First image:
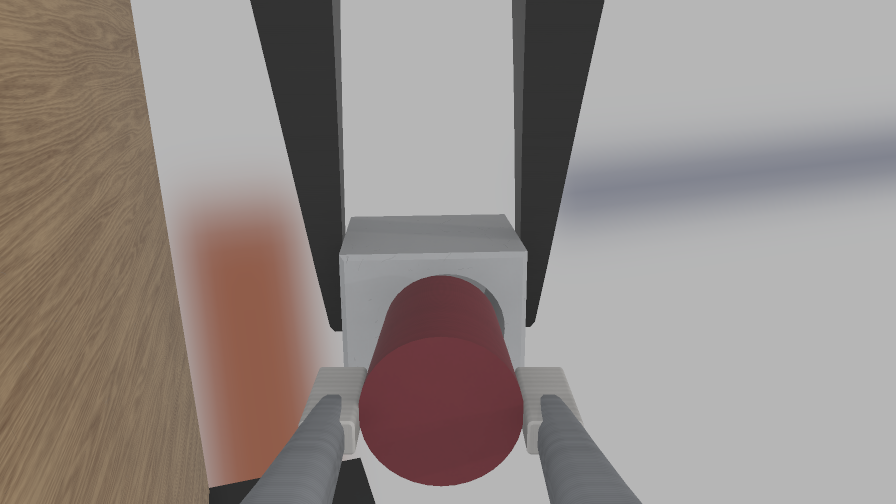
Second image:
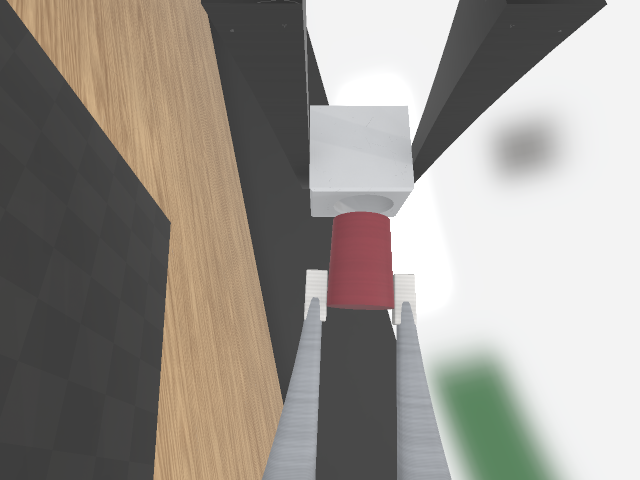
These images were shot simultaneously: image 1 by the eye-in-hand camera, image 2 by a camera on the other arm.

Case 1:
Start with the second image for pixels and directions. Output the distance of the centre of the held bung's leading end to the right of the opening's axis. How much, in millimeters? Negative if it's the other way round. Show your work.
Leading end at x=361, y=220, opening at x=363, y=206
Gap along the axis ≈ 10.0 mm
Pushed straight in, it lands at x=360, y=203
Its miss has a component of 2.6 px to the left
Scale that way ≈ 1.86 px/mm
Offset = 2.6 / 1.86 = 1.4 mm
So: -1.4

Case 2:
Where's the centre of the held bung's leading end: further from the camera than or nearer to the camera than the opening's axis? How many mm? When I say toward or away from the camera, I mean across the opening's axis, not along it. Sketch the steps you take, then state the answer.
The second image: leading end at x=361, y=220, opening at x=363, y=206
The first image: leading end at x=441, y=329, opening at x=446, y=329
Let g be the gap along the axis, d the offset away from the second image's camera, and s the offset to the right in the second image
s ≈ -1.4 mm
In the second image it looks 7.8 mm out along the axis: 0.94 g + 0.35 d = 7.8
In the first image it looks -0.4 mm out along the axis: 0.38 g + 0.93 d = -0.4
Solving: g = 10.0 mm, d = -4.5 mm
So: 4.5 mm nearer

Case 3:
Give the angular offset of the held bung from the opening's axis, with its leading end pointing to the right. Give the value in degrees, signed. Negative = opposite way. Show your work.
Leading end at x=361, y=220
30 mm back along its center line: x=360, y=277
If it were straight, that would be at x=363, y=277
The difference has a component of 3.0 px to the left
At about 1.98 px/mm, that's 3.0 / 1.98 = 1.5 mm
Its tail end leans asin(1.5 / 30) = 3° that way, so its leading end points to the right
So: +3
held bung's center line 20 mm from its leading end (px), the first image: x=441, y=361
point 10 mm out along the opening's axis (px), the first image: x=448, y=344
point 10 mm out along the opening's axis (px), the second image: x=364, y=223
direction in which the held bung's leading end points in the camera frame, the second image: [0.04, -0.97, 0.25]
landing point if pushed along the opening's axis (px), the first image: x=439, y=315

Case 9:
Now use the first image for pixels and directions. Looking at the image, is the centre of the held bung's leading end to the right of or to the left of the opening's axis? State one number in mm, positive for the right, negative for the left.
-1.4

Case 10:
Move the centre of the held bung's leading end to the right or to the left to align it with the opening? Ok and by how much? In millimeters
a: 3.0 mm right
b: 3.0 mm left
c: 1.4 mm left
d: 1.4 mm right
d

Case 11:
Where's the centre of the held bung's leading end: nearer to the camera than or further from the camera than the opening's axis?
nearer

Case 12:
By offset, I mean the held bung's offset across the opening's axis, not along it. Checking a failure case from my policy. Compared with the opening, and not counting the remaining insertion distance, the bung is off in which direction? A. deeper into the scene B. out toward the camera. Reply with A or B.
B

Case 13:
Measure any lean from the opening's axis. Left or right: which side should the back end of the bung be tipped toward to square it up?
Right
